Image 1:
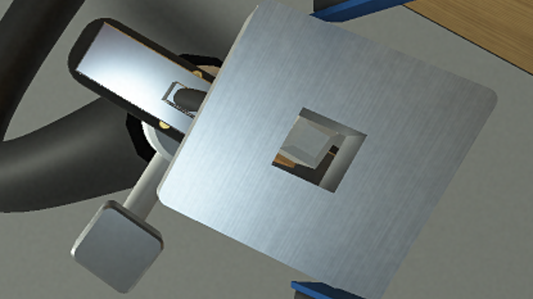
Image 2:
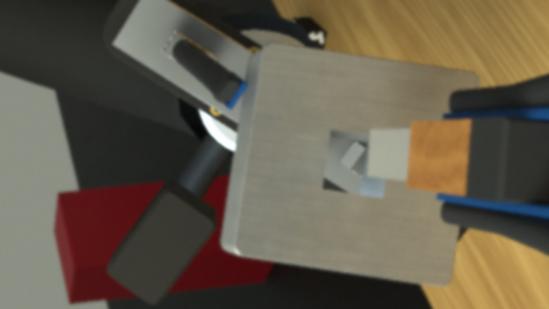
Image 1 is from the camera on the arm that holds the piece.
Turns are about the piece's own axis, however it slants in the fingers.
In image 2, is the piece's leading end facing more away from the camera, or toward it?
Toward
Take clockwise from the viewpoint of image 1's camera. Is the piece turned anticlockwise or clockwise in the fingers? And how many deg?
Clockwise, 23.7°
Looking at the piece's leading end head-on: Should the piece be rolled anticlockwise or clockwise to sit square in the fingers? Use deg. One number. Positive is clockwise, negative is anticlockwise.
+23.7
